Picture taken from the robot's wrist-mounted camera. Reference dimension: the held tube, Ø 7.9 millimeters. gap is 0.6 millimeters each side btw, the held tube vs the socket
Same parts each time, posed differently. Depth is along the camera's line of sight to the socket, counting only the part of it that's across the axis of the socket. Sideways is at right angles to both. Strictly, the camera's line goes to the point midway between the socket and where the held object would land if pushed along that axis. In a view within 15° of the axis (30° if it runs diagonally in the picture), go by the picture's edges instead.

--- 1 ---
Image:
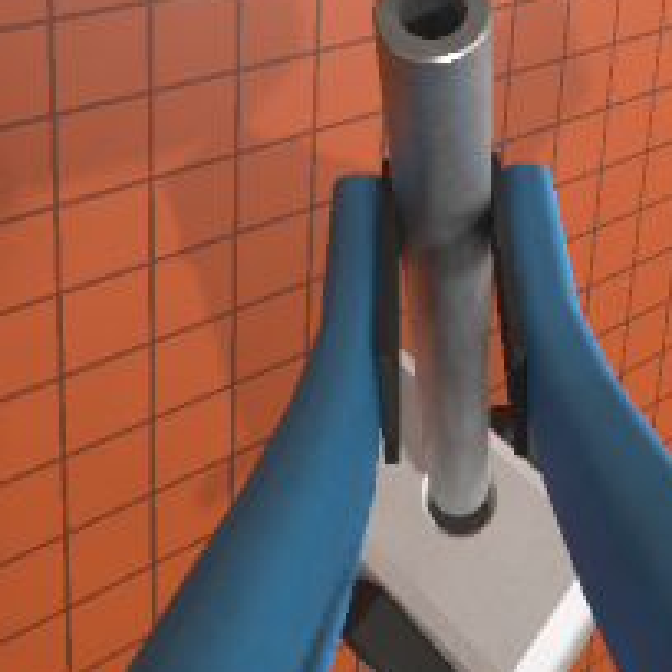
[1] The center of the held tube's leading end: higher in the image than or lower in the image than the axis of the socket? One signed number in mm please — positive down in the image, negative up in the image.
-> 0.0
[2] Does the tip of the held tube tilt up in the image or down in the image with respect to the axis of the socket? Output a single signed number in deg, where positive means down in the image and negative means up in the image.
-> 0.0
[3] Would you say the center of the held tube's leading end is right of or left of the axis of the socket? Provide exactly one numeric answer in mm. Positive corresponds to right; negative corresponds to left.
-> 0.0
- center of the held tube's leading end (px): (458, 482)

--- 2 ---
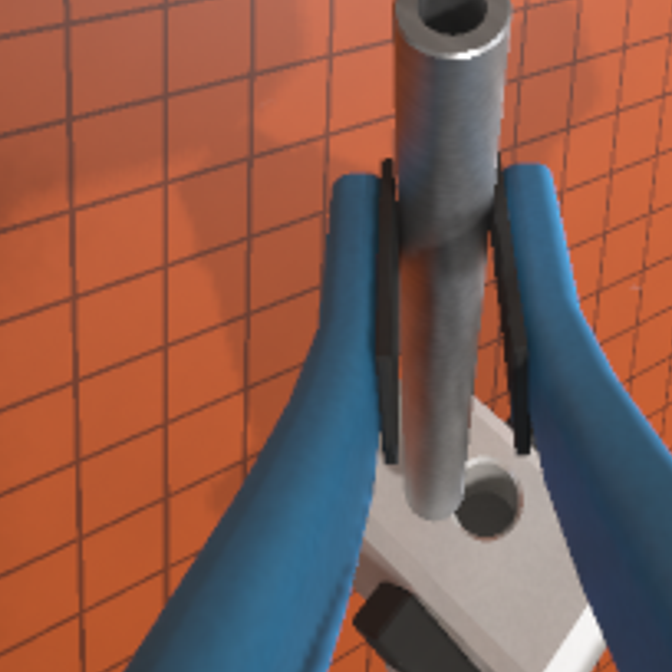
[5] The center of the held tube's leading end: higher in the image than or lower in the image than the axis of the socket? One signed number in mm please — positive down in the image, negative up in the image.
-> 0.5
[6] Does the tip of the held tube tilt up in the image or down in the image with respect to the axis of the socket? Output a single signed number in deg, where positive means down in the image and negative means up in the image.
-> 0.3
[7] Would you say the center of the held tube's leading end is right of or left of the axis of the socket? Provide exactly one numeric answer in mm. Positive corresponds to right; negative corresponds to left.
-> -6.8
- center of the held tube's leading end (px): (434, 487)

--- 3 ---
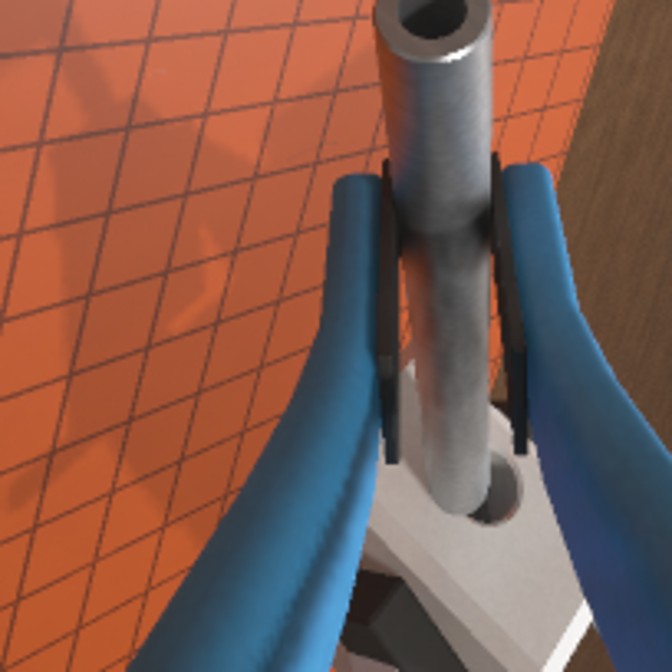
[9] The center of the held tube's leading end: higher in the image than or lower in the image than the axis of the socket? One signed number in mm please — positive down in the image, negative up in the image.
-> 0.6
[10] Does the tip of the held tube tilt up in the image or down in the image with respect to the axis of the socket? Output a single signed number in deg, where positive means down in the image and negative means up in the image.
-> -1.7
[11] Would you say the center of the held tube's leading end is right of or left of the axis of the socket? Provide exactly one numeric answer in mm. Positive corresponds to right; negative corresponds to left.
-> -4.2
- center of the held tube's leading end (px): (458, 482)

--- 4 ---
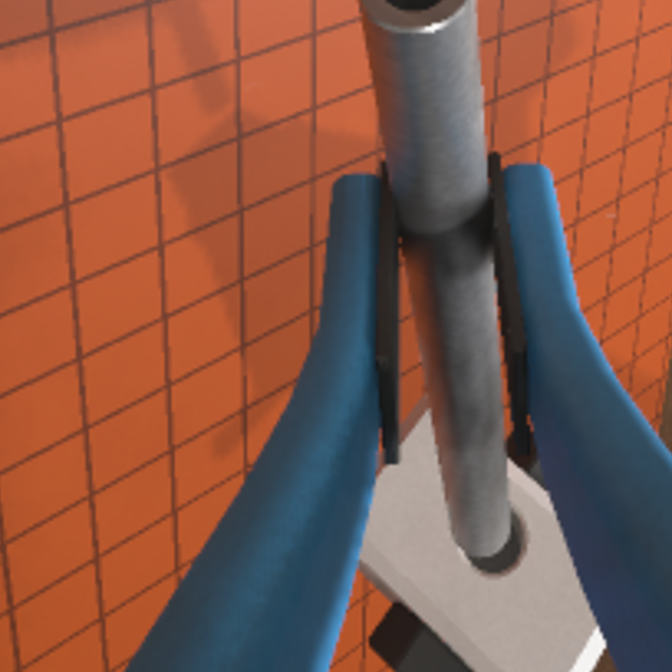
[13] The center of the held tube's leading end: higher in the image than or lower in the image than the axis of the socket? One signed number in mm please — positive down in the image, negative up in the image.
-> 1.0
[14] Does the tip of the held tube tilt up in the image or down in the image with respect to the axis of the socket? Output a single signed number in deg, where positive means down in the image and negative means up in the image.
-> 10.1
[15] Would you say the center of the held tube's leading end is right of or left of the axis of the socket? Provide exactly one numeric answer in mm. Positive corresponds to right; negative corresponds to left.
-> -1.9
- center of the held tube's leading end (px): (480, 522)

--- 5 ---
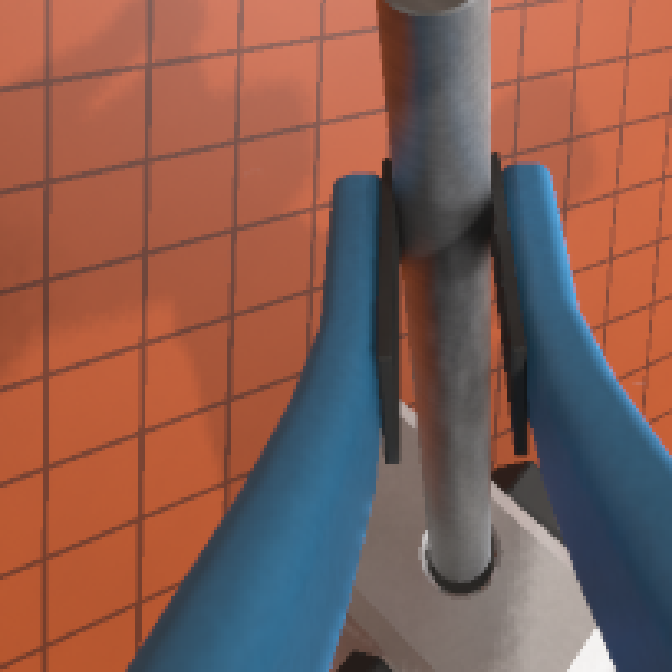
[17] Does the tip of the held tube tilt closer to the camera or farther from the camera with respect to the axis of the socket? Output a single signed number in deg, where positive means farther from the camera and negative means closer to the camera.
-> 0.0
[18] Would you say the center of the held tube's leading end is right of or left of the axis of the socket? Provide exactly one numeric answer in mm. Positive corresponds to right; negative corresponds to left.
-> 0.0
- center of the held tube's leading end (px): (460, 547)

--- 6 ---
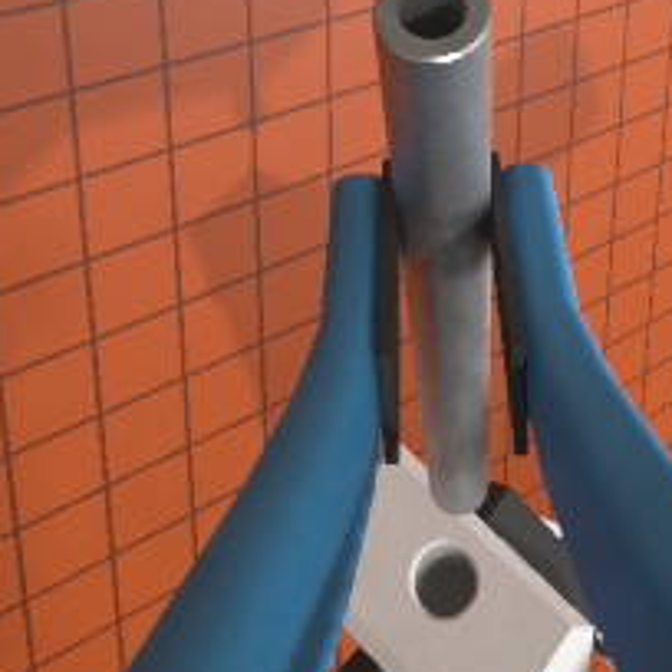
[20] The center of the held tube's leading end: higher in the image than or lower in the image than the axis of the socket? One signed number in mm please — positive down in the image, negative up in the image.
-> -6.3
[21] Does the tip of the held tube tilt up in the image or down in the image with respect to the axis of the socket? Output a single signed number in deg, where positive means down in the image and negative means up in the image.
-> 2.3
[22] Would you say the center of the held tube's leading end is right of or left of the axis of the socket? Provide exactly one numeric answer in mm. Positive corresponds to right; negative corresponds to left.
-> 4.1
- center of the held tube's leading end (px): (458, 482)

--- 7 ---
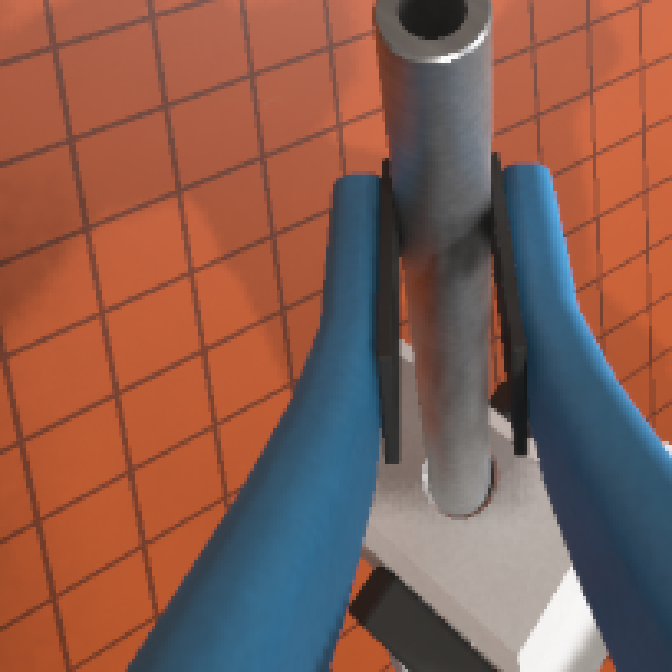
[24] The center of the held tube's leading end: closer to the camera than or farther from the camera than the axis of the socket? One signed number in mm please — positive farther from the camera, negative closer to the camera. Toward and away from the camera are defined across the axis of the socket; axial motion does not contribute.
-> -1.4
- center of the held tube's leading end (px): (458, 482)

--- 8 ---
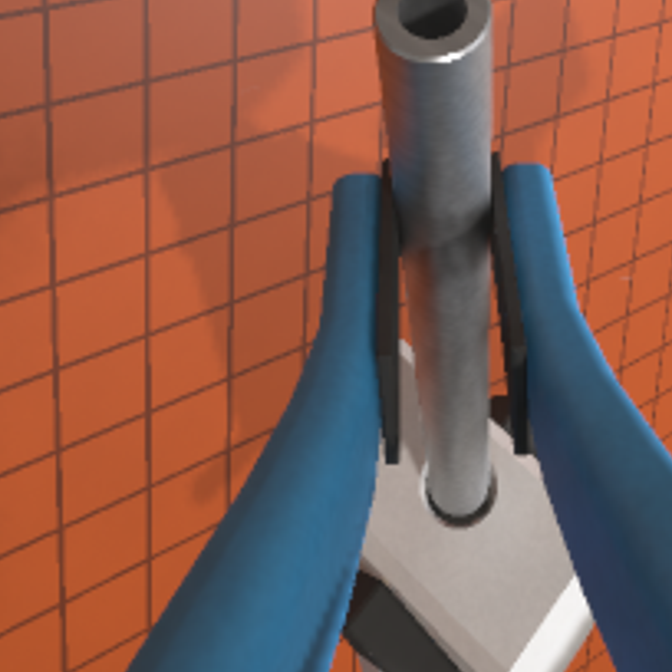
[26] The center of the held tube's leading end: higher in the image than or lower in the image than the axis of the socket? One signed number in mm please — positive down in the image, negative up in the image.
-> 0.1
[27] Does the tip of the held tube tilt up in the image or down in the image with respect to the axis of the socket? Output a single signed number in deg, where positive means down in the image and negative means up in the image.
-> 0.1
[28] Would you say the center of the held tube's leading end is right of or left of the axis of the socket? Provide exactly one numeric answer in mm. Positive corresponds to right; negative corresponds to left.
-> 0.0
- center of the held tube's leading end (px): (458, 482)
